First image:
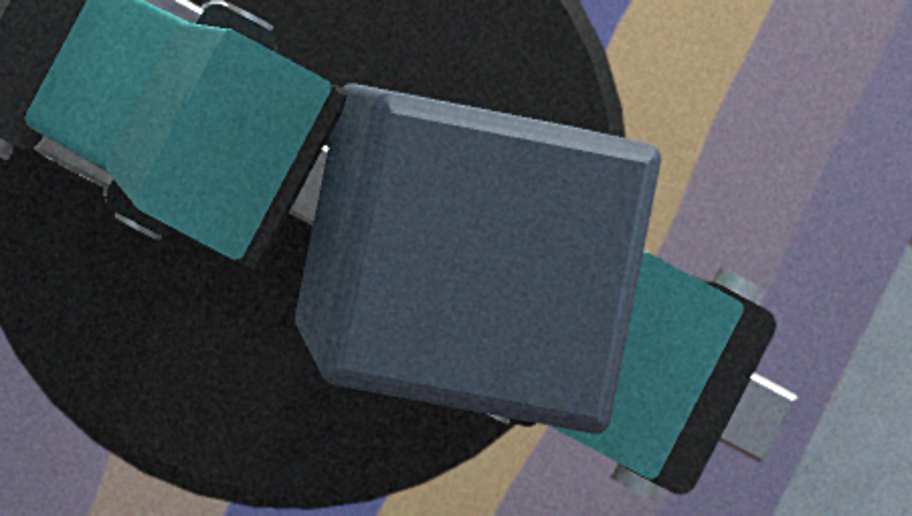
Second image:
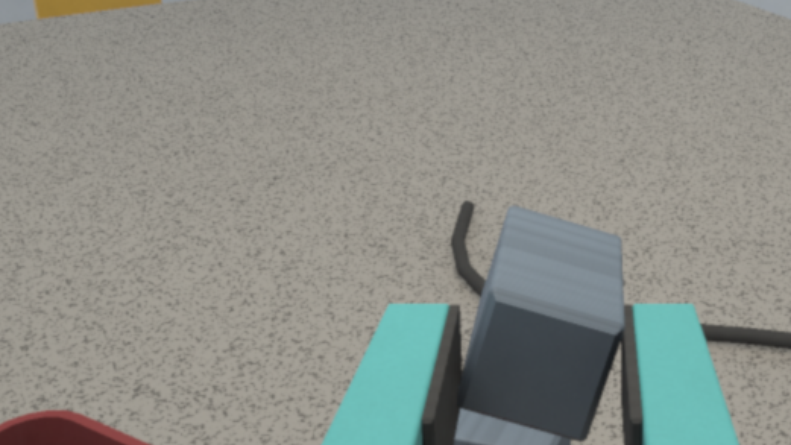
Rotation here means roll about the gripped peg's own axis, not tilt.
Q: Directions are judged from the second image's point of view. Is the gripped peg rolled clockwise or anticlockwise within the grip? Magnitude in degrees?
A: 17° clockwise

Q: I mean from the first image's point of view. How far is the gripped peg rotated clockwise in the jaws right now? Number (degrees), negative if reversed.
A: -17

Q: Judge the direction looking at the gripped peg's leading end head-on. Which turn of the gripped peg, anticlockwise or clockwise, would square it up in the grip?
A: Clockwise
